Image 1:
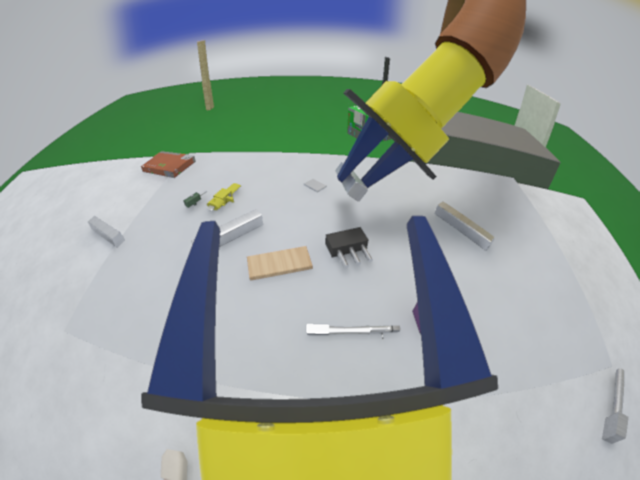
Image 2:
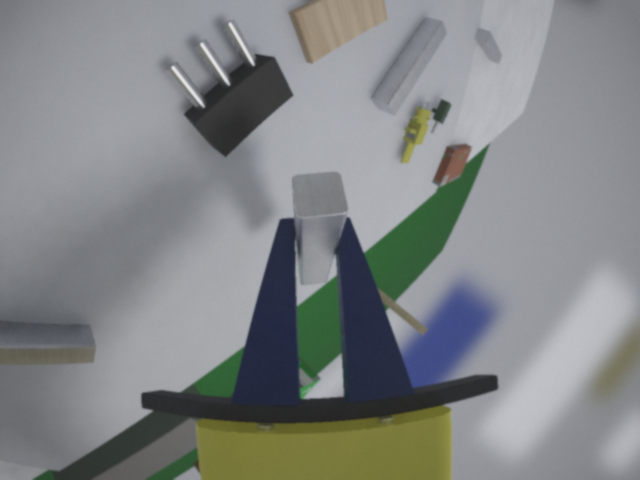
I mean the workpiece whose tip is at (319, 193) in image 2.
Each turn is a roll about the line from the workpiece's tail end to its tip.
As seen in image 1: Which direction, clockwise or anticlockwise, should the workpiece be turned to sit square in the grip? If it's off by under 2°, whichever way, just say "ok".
Clockwise
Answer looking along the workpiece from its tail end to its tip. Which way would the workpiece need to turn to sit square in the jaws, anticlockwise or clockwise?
Anticlockwise
